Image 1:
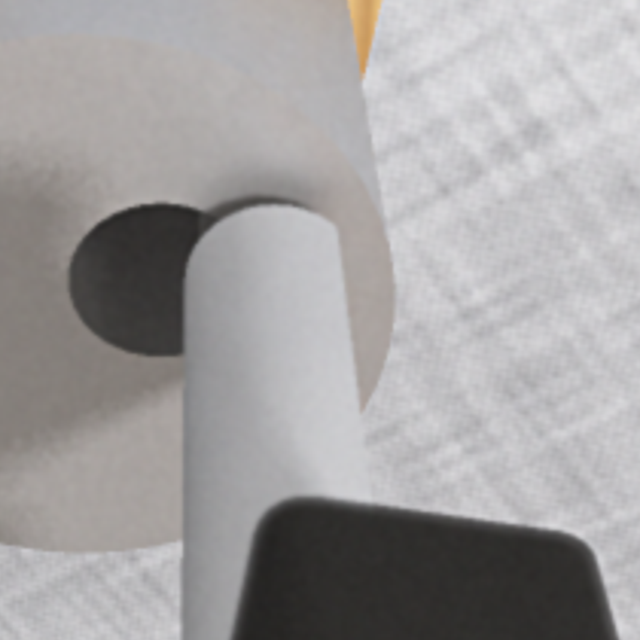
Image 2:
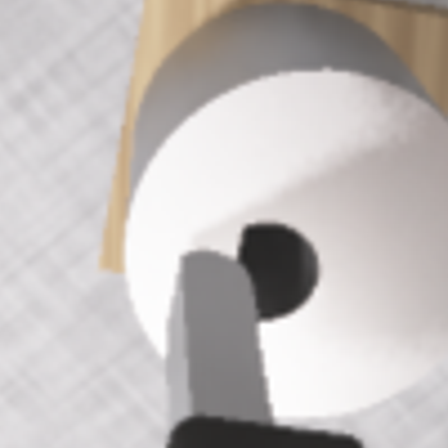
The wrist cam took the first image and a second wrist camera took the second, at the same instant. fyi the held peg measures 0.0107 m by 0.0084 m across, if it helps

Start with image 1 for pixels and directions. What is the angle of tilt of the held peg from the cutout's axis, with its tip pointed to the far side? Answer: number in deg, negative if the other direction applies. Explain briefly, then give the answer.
Tip at (272, 279)
20 mm back along its center line: (285, 465)
If it were straight, that would be at (290, 493)
The difference has a component of 27.6 px to the near side
At about 14.92 px/mm, that's 27.6 / 14.92 = 1.8 mm
Its rear end leans asin(1.8 / 20) = 5° that way, so its tip points to the far side
=> 5
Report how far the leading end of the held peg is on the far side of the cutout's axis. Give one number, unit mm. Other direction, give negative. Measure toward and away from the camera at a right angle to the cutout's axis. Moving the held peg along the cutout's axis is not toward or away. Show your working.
Image 1: tip at (272, 279), cutout at (160, 281)
Image 2: tip at (201, 292), cutout at (265, 272)
Let g be the gap along the axis, d the offset away from image 1's camera, and s the offset to the right in image 1
s ≈ 6.9 mm
In image 1 it looks -0.1 mm out along the axis: 0.56 g + 0.82 d - 0.04 s = -0.1
In image 2 it looks 0.7 mm out along the axis: 0.4 g - 0.9 d - 0.17 s = 0.7
Solving: g = 2.0 mm, d = -1.2 mm
=> -1.2
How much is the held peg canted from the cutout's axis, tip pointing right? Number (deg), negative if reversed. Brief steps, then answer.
Tip at (272, 279)
20 mm back along its center line: (285, 465)
If it were straight, that would be at (290, 493)
The difference has a component of 4.5 px left
At about 19.05 px/mm, that's 4.5 / 19.05 = 0.2 mm
Its rear end leans asin(0.2 / 20) = 1° that way, so its tip points right
=> 1
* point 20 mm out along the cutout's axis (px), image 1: (161, 492)
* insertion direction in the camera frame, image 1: [-0.02, -0.49, 0.87]
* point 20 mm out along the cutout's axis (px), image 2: (283, 359)
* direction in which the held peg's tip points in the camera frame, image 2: [0.00, -0.41, 0.91]
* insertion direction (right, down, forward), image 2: [0.02, -0.32, 0.95]
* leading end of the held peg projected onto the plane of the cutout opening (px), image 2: (200, 285)
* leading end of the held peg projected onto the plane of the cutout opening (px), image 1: (271, 261)
